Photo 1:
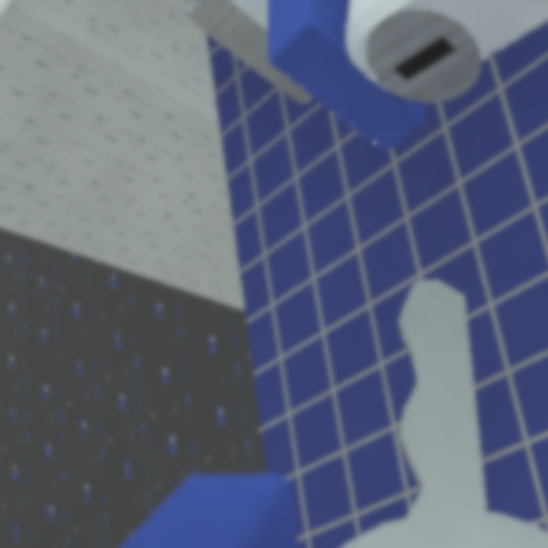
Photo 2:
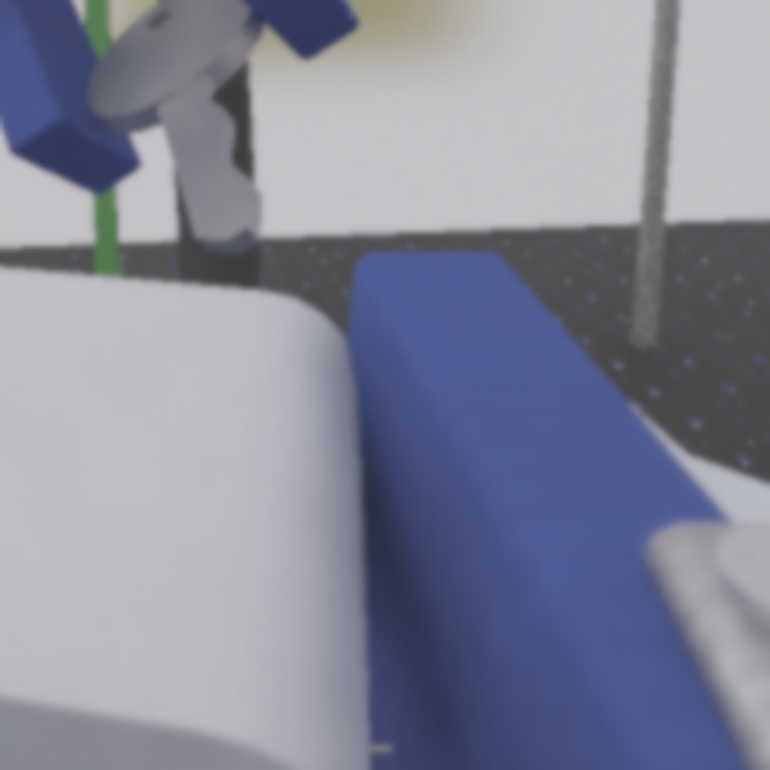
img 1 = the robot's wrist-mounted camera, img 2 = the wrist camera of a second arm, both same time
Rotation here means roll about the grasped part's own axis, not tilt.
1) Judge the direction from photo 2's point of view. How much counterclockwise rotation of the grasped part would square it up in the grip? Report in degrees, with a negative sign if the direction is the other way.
+1.1
